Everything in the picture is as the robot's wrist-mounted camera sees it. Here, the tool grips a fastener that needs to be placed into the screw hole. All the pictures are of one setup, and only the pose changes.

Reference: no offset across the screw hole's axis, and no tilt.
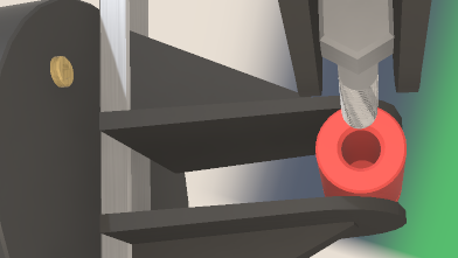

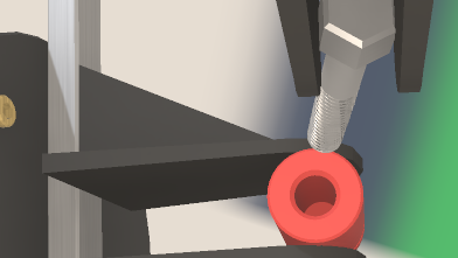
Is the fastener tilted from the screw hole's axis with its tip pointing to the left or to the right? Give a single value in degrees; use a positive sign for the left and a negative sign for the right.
12
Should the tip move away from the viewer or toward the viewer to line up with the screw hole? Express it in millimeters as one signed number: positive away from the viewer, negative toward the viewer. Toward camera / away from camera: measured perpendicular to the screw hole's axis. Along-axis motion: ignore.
-5
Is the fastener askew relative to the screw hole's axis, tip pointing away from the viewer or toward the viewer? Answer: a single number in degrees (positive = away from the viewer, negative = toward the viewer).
-7
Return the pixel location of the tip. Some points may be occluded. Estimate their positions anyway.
(324, 137)
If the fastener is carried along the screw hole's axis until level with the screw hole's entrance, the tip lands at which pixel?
(328, 159)

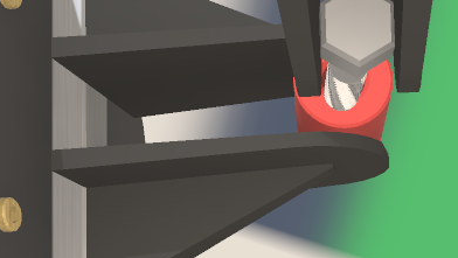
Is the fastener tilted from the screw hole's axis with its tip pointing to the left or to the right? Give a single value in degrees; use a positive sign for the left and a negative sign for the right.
2
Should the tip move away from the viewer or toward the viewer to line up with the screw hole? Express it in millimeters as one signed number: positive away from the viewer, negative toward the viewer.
4
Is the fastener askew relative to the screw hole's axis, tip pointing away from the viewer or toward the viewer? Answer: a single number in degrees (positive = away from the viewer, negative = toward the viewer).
6
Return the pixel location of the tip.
(341, 93)
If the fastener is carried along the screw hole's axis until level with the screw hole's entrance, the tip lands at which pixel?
(340, 103)

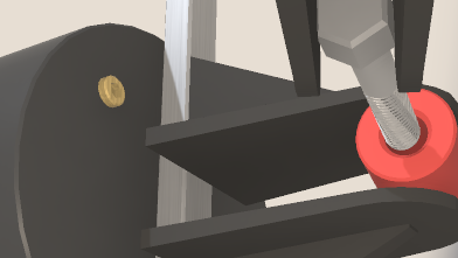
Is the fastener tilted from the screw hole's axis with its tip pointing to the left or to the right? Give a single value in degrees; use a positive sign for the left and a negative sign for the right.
0
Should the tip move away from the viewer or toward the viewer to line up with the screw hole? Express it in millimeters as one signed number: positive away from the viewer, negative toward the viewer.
1
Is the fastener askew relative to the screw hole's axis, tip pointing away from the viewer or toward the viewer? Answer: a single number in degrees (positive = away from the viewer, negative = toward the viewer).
0
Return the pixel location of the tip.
(402, 134)
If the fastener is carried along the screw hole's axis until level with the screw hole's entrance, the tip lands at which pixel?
(405, 141)

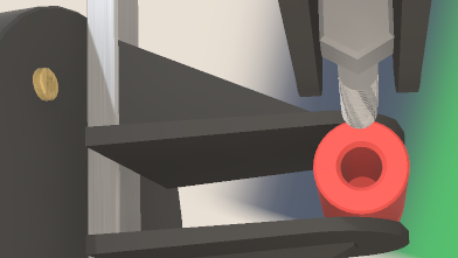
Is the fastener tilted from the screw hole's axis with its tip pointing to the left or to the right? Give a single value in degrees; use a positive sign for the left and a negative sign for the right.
0
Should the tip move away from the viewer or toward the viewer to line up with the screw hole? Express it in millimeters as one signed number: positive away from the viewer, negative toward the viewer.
-5
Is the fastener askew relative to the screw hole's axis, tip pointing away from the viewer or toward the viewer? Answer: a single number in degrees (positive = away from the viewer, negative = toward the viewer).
0
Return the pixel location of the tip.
(359, 112)
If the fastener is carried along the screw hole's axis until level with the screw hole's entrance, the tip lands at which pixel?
(360, 133)
